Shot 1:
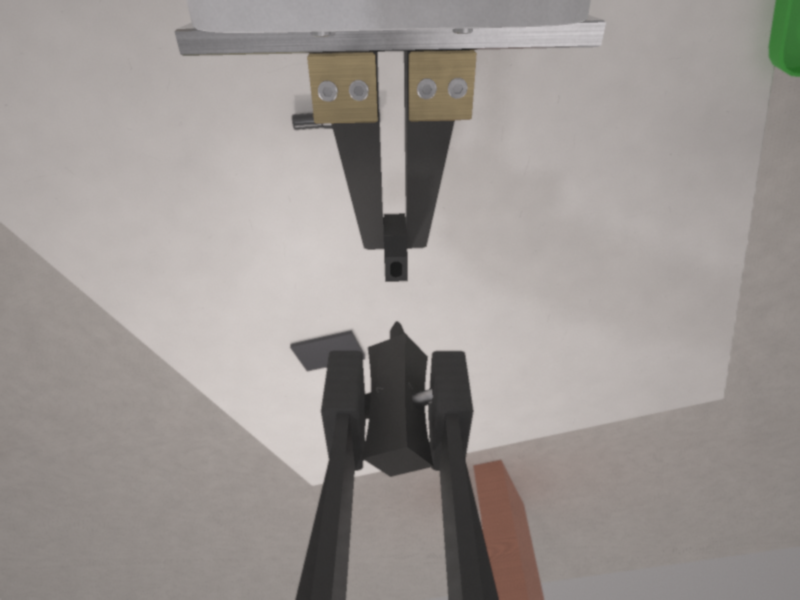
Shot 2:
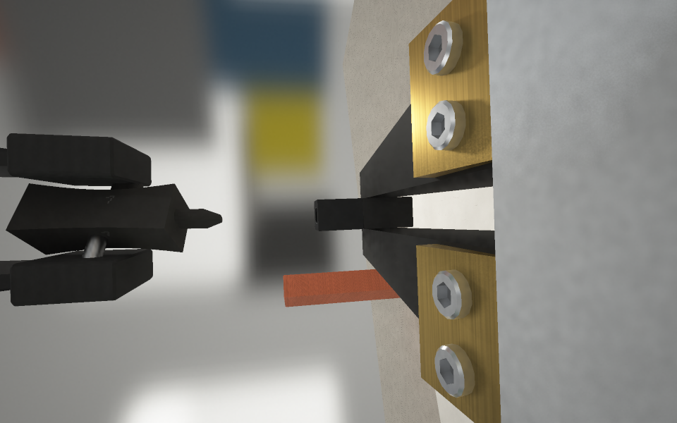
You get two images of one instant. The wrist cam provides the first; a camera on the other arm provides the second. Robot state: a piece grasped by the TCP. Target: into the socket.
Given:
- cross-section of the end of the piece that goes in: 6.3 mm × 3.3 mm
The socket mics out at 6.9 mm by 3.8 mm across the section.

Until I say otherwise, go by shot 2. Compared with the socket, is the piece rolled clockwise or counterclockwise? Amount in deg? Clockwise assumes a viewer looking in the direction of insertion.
Counterclockwise, 31°
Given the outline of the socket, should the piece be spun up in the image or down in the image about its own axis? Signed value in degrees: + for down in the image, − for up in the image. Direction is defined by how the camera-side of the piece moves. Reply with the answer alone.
31
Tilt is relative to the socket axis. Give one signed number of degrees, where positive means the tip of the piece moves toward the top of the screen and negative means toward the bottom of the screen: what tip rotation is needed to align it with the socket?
2
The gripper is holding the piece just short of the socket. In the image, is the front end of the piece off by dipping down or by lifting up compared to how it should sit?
down
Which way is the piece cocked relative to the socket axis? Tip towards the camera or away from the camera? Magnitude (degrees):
Towards, 4°
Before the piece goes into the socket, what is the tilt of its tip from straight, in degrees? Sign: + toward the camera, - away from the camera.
+4°
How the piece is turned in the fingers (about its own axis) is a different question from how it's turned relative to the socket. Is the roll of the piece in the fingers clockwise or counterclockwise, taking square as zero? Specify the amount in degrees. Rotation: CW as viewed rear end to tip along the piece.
Counterclockwise, 31°
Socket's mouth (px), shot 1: (396, 269)
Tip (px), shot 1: (398, 323)
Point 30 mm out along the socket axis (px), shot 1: (399, 340)
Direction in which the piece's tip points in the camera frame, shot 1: [0.00, -0.75, 0.66]
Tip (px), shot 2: (221, 218)
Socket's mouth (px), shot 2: (316, 215)
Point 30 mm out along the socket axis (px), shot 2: (192, 220)
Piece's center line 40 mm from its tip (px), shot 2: (46, 220)
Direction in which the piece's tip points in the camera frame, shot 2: [1.00, -0.01, 0.10]
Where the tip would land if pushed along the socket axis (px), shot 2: (316, 214)
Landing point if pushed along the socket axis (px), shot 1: (395, 270)
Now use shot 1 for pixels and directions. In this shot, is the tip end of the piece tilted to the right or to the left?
It's tilted to the right.
